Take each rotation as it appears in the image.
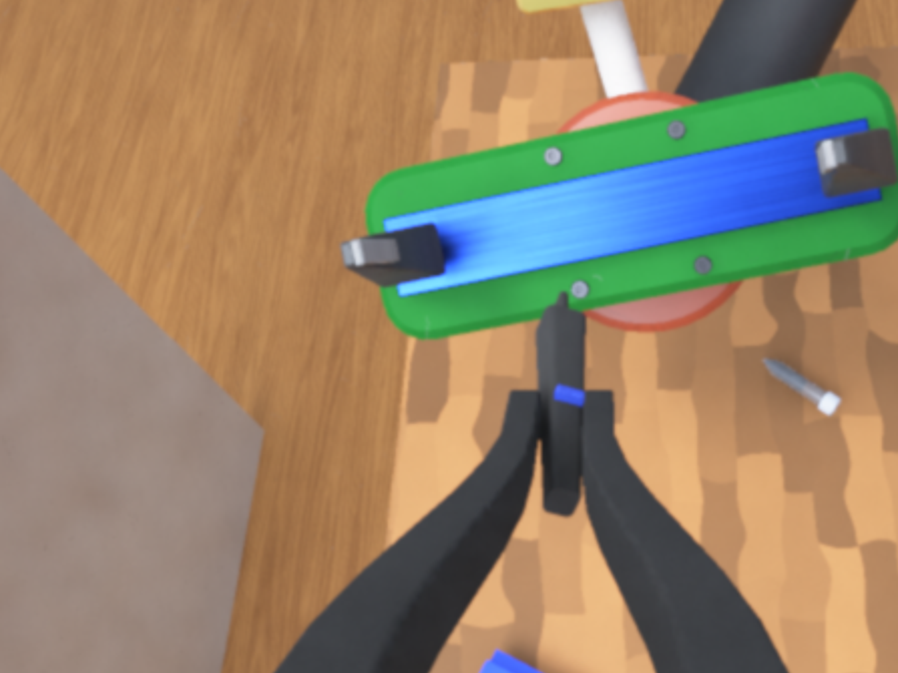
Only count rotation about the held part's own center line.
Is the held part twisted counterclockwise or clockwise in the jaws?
clockwise
